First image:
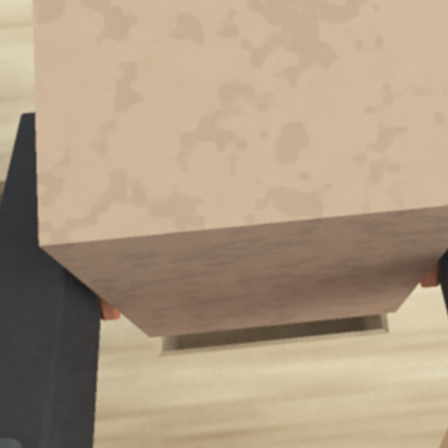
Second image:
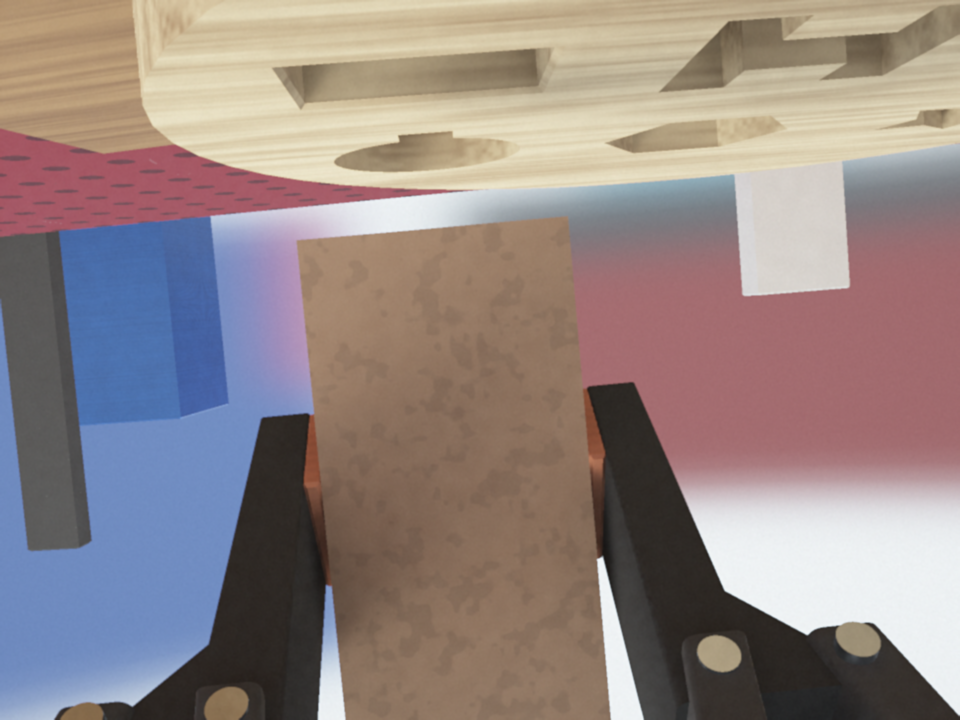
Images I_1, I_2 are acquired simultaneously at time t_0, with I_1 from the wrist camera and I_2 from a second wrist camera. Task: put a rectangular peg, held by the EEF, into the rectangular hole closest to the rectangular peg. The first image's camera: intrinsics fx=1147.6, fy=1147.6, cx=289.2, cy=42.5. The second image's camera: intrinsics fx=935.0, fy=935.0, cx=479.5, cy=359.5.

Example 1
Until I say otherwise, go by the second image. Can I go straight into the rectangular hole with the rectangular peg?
Yes. It's lined up and straight, so slide it straight in.
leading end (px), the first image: (265, 244)
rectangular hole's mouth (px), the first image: (266, 266)
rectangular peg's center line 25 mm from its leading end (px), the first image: (263, 213)
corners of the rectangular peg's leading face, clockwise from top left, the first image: (140, 179), (375, 156), (395, 312), (150, 337)
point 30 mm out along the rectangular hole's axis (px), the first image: (265, 235)
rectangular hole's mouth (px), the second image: (421, 81)
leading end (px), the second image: (433, 235)
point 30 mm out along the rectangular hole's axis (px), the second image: (438, 283)
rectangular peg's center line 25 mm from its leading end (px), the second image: (449, 401)
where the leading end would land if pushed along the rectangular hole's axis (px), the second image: (420, 81)
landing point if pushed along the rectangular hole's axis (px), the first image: (266, 267)
